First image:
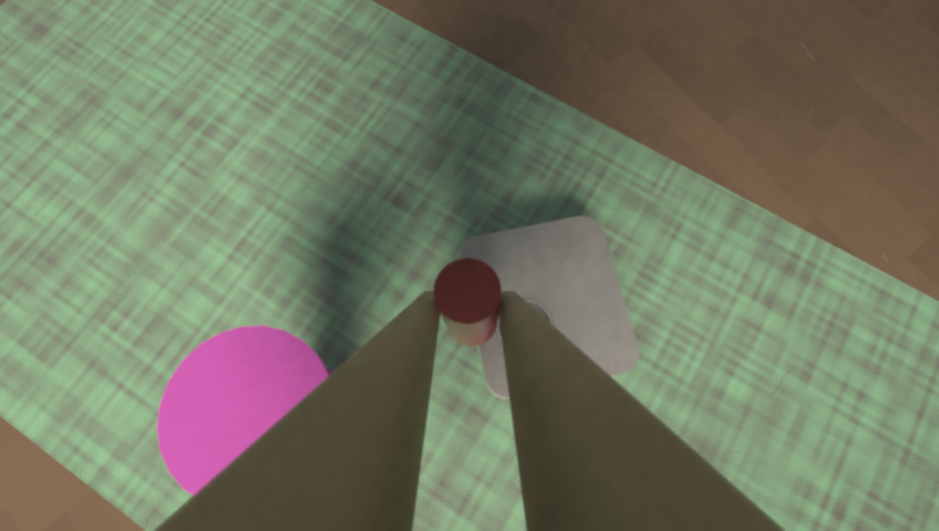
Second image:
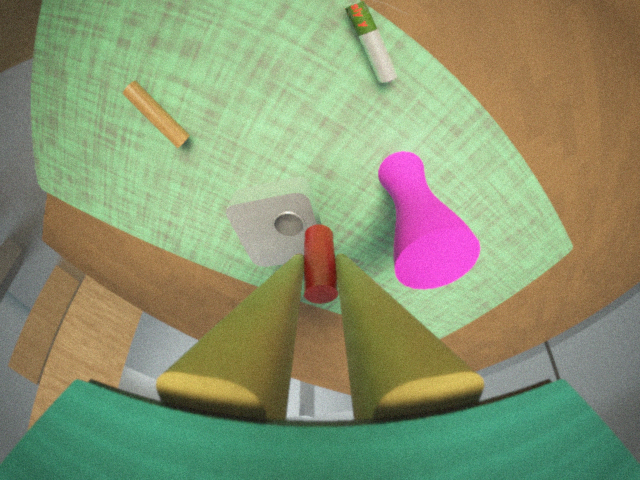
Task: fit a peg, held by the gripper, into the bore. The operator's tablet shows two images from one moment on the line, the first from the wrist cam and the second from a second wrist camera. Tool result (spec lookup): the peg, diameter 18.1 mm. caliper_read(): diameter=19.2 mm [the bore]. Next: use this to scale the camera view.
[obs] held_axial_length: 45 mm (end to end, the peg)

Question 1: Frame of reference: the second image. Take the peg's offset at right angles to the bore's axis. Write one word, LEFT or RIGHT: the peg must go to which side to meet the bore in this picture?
LEFT

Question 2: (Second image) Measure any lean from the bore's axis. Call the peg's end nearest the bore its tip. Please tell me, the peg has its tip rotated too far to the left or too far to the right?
Too far to the left.

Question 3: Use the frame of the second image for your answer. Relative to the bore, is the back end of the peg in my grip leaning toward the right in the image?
Yes
